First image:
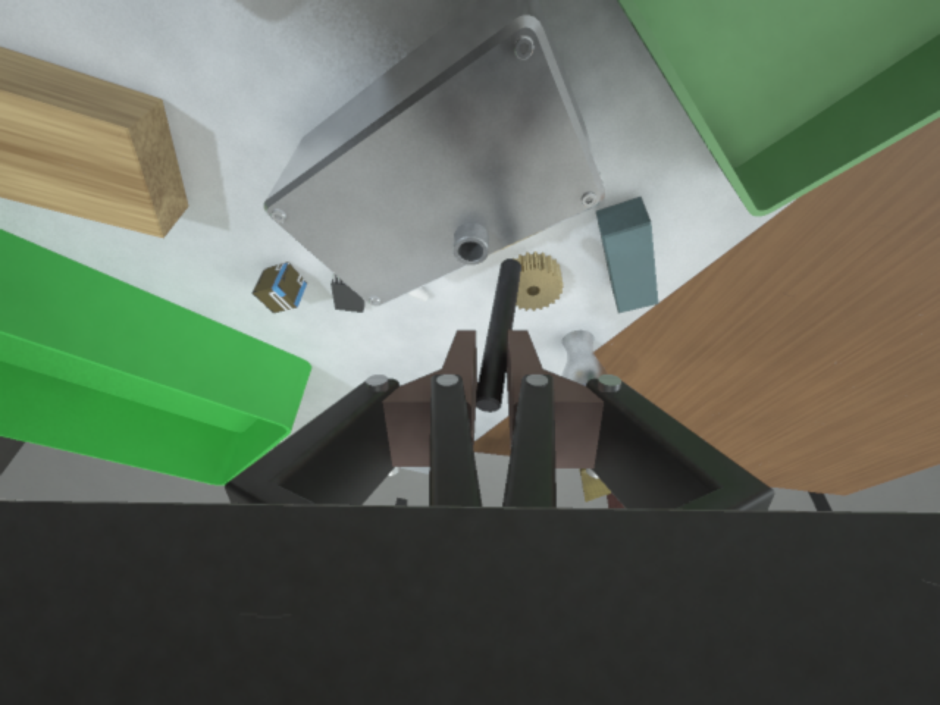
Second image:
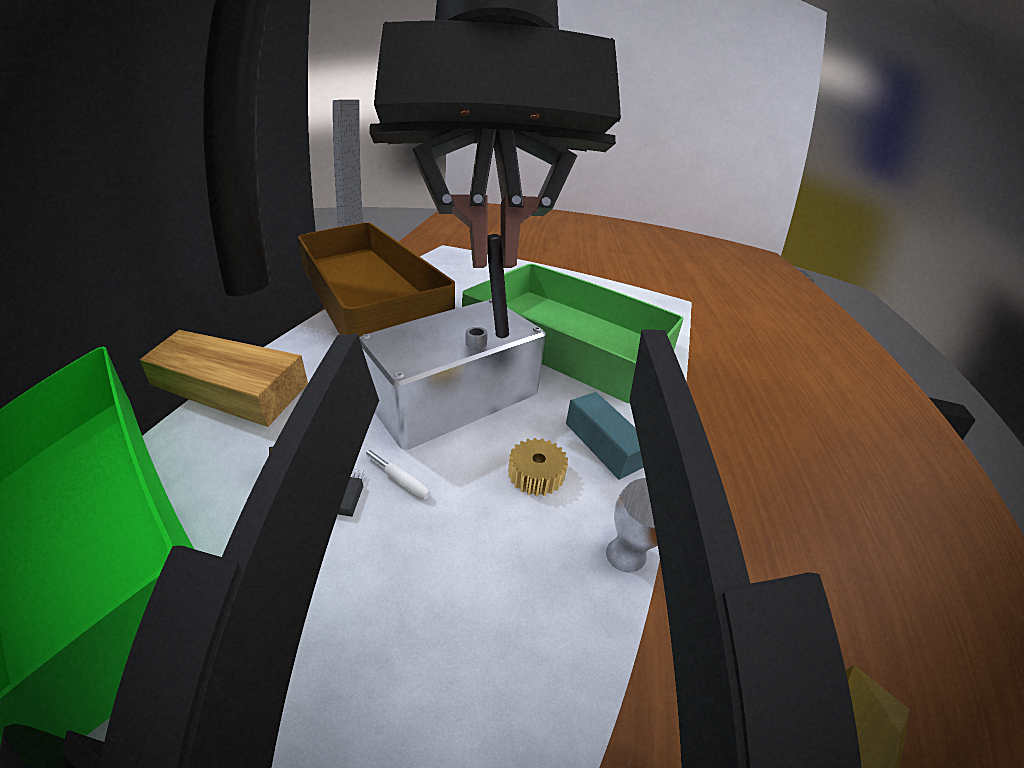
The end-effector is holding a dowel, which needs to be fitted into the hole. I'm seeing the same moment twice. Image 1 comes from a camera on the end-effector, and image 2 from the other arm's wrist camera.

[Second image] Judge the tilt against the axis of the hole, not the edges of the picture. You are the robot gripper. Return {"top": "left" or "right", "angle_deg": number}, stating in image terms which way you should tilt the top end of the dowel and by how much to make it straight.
{"top": "right", "angle_deg": 8.1}
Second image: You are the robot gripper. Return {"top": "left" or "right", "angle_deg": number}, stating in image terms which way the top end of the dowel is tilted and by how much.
{"top": "left", "angle_deg": 8.1}
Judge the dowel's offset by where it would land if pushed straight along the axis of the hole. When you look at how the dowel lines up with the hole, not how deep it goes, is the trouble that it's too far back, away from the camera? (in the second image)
No
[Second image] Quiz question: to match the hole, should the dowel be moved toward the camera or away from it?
Away from it
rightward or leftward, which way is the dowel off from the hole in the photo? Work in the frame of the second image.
rightward
